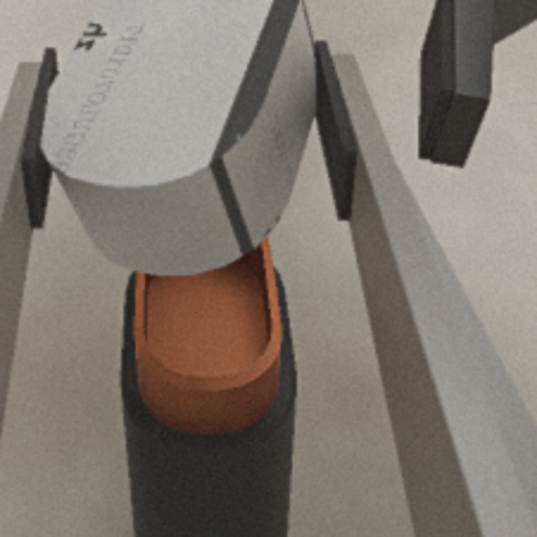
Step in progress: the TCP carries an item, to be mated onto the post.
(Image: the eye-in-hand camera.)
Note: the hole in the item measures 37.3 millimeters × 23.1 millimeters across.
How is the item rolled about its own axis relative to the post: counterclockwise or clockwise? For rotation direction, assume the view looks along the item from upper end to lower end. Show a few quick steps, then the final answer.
Across its lower end, its midline runs from (114, 131) to (306, 147)
Matched to the post, that would run from (106, 159) to (308, 117)
So it's rolled about 21° clockwise
=> Clockwise
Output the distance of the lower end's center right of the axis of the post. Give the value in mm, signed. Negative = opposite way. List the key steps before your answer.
Lower end at (205, 138), post at (205, 287)
Gap along the axis ≈ 34.8 mm
Pushed straight on, it lands at (208, 320)
Its miss has a component of 1.9 px right
Scale that way ≈ 6.58 px/mm
Offset = 1.9 / 6.58 = 0.3 mm
=> +0.3
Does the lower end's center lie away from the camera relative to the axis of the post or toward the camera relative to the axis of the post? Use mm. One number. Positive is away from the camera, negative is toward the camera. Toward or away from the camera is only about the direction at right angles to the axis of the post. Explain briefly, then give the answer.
Lower end at (205, 138), post at (205, 287)
Gap along the axis ≈ 34.8 mm
Pushed straight on, it lands at (208, 320)
Its miss has a component of 33.2 px toward the camera
Scale that way ≈ 5.29 px/mm
Offset = 33.2 / 5.29 = 6.3 mm
=> -6.3
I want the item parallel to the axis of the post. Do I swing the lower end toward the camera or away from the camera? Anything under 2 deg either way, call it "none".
Toward
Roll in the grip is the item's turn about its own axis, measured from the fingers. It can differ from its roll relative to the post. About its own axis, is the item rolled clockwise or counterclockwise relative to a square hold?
Clockwise
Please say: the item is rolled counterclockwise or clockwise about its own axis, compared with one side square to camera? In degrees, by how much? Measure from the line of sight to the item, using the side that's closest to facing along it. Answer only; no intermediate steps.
Clockwise, 33 deg
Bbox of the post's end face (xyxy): [134, 205, 281, 390]
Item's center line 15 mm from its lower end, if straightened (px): (204, 42)
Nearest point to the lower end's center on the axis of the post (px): (203, 108)
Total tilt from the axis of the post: 15 deg
